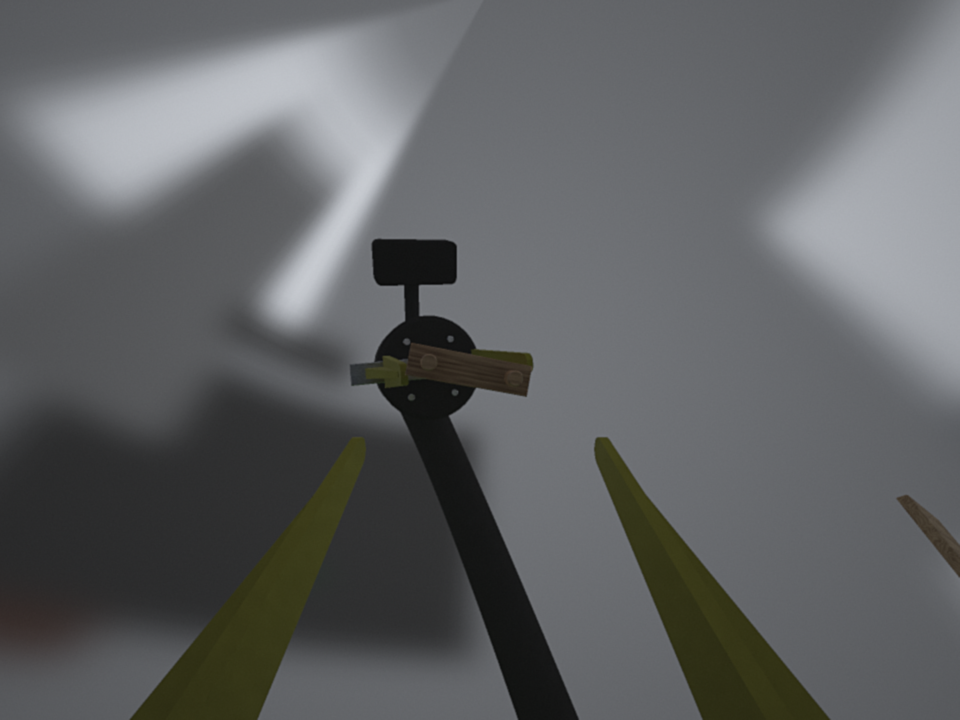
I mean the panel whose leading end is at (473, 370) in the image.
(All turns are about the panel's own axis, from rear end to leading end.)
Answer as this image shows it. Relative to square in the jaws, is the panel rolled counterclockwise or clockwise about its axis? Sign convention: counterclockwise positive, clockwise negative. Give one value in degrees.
-16
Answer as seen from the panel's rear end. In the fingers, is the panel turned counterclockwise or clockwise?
Counterclockwise
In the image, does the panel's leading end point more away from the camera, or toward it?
Toward
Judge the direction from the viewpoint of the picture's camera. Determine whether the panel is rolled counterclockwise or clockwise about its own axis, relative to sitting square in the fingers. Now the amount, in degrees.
Clockwise, 16°
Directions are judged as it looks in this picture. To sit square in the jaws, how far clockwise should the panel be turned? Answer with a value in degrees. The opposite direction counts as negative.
-16
